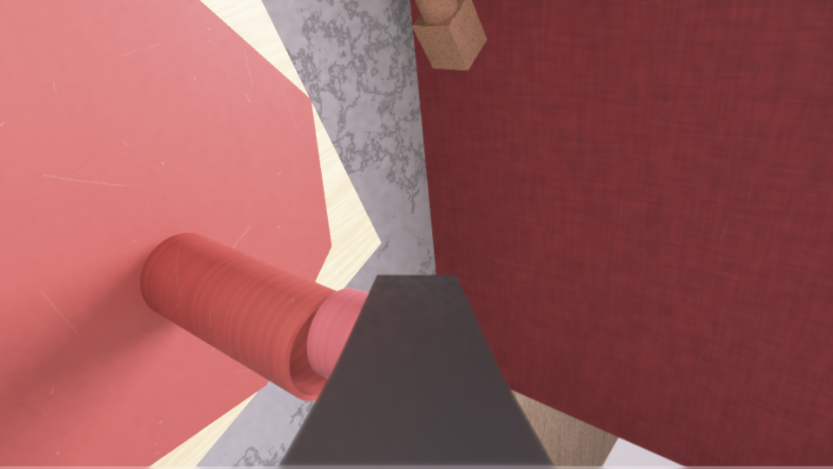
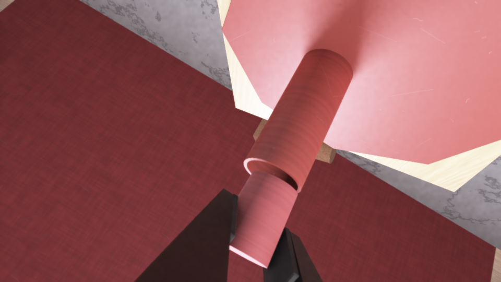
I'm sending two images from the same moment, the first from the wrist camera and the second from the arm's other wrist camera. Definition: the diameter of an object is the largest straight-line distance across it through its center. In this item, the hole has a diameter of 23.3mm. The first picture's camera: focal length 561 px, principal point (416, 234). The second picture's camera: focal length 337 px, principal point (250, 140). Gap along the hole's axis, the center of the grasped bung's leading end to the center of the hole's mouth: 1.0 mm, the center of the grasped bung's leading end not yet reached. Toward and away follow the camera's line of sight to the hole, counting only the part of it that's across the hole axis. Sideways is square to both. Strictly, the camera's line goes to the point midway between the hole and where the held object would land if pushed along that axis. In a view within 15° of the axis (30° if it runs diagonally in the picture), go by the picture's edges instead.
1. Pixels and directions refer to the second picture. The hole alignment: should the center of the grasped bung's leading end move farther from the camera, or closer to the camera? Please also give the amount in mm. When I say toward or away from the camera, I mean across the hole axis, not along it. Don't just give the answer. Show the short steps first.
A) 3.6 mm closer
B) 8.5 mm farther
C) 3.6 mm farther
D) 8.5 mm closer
The second picture: leading end at (274, 184), hole at (271, 176)
The first picture: leading end at (339, 332), hole at (328, 347)
Let g be the gap along the axis, d the offset away from the second picture's camera, and s the offset to the right in the second picture
s ≈ 2.4 mm
In the second picture it looks 2.2 mm out along the axis: 0.93 g + 0.36 d = 2.2
In the first picture it looks -4.3 mm across the axis (down is positive): -0.88 d - 0.48 s = -4.3
Solving: g = 1.0 mm, d = 3.6 mm
=> A
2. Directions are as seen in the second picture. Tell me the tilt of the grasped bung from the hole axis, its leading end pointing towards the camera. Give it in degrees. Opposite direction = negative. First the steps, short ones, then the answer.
If it were straight, the grasped bung would be seen about 70° from end-on
It's seen about 74° from end-on
Its rear end leans 74 - 70 = 4° farther from the camera, so its leading end points closer to the camera
=> 4
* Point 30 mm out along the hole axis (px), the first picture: (430, 399)
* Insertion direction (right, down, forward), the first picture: [-0.78, -0.23, 0.58]
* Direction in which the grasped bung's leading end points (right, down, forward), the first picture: [-0.83, -0.19, 0.53]
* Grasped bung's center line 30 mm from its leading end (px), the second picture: (240, 250)
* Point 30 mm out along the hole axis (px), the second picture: (237, 243)
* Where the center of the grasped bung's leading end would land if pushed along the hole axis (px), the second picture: (275, 182)
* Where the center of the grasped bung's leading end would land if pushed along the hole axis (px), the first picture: (336, 330)
